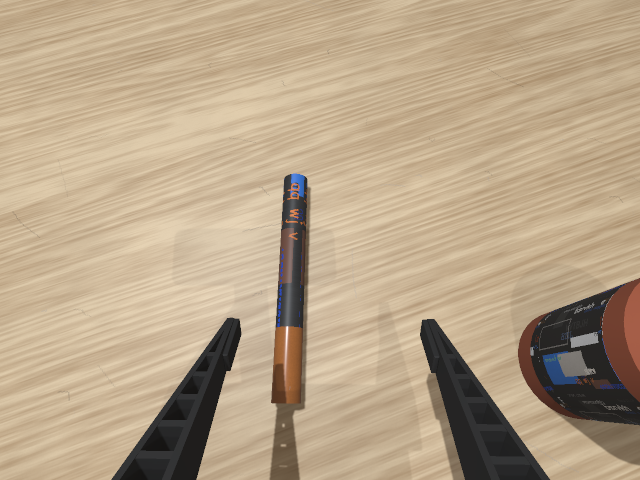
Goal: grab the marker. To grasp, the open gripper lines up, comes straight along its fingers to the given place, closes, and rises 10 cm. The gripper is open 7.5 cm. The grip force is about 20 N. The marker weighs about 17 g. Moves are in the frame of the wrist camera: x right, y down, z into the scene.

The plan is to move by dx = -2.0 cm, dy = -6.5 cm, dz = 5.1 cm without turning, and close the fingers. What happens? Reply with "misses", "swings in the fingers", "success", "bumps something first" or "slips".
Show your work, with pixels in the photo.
Open fingertips: (224, 187) and (359, 187)
Their height above the table: 5.0 cm
Way in: clear.
Between the pads: nothing. They close 4.0 cm to the side of it.
Answer: misses

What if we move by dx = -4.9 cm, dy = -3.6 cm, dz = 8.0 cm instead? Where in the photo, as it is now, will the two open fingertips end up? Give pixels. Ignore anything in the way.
(188, 240) and (307, 240)

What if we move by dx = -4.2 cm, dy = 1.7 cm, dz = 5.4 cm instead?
(187, 333) and (320, 334)
